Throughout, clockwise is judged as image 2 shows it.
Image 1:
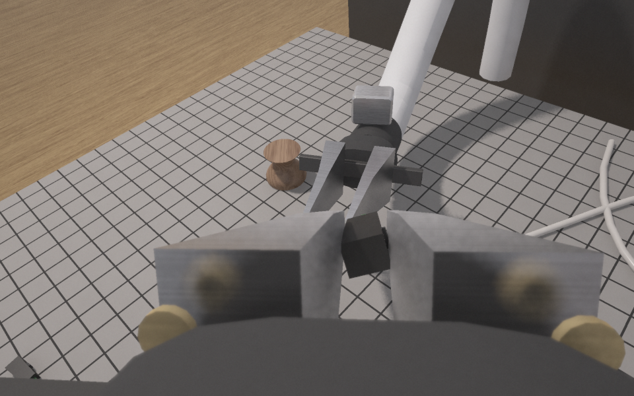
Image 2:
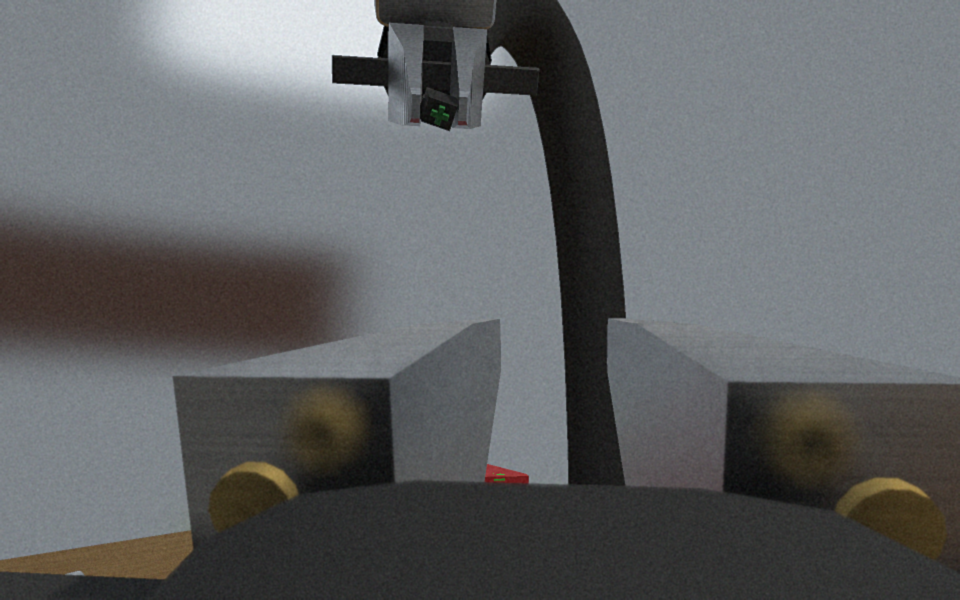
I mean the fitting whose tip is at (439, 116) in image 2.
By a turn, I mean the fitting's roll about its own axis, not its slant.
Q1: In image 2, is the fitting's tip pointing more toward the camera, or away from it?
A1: toward
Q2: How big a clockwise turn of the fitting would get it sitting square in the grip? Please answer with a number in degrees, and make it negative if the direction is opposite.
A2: -15
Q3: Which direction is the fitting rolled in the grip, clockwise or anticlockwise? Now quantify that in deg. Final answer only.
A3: 15 degrees clockwise
